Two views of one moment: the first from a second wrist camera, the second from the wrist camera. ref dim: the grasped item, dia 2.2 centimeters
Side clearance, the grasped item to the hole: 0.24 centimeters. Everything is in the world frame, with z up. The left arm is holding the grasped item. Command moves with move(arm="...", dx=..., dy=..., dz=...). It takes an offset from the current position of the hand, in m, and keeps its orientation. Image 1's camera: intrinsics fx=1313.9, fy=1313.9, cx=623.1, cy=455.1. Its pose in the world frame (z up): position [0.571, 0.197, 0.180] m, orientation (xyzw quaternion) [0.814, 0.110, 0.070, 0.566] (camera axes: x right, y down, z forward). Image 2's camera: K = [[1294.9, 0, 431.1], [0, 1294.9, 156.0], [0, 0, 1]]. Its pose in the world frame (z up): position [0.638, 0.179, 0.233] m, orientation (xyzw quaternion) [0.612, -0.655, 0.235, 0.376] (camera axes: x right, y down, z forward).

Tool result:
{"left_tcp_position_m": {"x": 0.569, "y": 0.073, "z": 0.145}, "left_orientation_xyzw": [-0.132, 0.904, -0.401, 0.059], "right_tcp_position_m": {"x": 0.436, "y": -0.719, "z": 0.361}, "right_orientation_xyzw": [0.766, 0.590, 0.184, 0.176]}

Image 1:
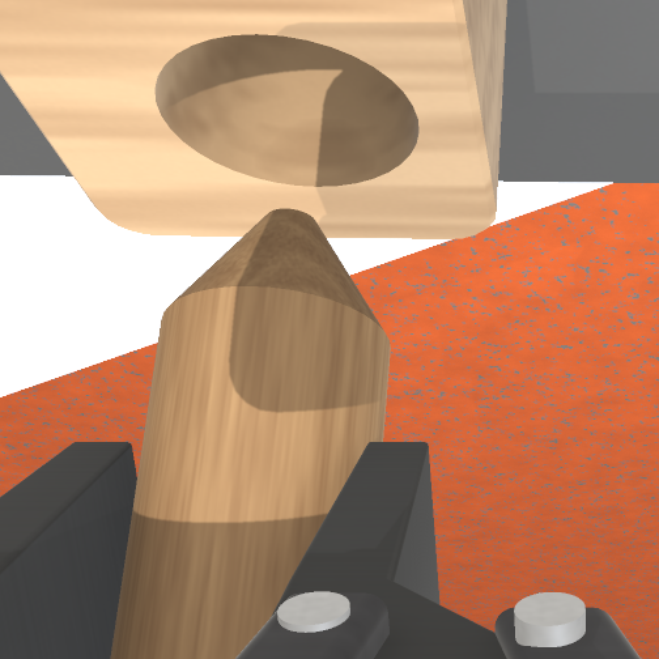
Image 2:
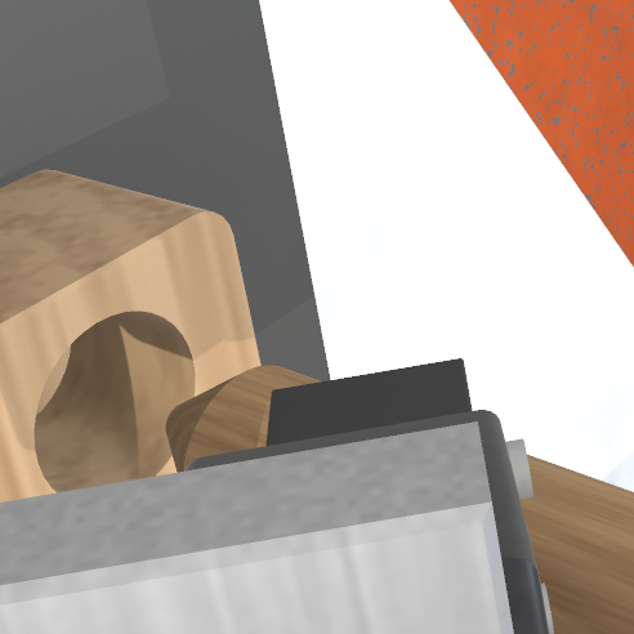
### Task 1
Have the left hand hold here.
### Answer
move(arm="left", dx=0.000, dy=0.000, dz=0.000)
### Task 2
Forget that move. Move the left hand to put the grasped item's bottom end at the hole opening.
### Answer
move(arm="left", dx=-0.001, dy=0.001, dz=-0.012)
